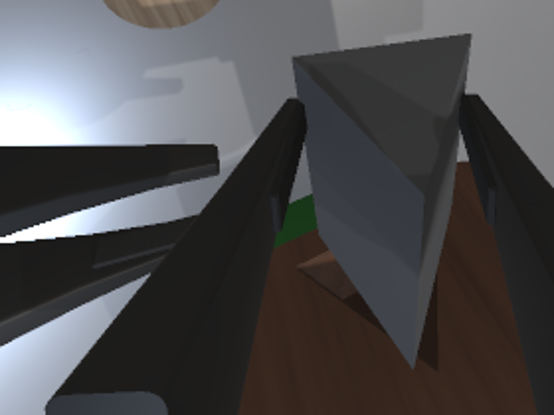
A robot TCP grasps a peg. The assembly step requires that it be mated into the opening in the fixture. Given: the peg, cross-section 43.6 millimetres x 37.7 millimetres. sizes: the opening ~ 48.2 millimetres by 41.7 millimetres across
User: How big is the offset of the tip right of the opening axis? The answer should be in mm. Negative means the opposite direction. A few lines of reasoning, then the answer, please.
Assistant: Tip at [394, 262], opening at [388, 268]
Gap along the axis ≈ 5.0 mm
Pushed straight in, it lands at [395, 274]
Its miss has a component of 6.3 px right
Scale that way ≈ 3.29 px/mm
Offset = 6.3 / 3.29 = 1.9 mm
Answer: +1.9
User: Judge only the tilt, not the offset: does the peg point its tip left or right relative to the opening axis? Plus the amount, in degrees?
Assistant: left, 4°
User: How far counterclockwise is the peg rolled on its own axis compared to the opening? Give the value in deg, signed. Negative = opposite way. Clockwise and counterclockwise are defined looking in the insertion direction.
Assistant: -15
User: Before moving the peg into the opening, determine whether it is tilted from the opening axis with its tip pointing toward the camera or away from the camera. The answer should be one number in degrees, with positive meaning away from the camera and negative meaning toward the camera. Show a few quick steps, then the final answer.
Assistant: Tip at [394, 262]
50 mm back along its center line: [394, 158]
If it were straight, that would be at [378, 130]
The difference has a component of 27.7 px toward the camera
At about 2.91 px/mm, that's 27.7 / 2.91 = 9.5 mm
Its rear end leans asin(9.5 / 50) = 11° that way, so its tip points away from the camera
Answer: +11
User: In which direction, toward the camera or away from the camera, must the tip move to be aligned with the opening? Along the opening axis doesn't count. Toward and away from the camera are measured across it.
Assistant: away
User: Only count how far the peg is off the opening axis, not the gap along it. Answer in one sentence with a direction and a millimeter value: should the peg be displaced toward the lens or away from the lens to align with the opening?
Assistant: It should be displaced 2.2 mm away from the lens.
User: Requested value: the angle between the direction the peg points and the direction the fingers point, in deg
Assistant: 73°
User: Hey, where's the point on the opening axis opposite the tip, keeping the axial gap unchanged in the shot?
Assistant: [387, 257]
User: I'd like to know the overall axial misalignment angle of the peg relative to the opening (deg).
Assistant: 12°
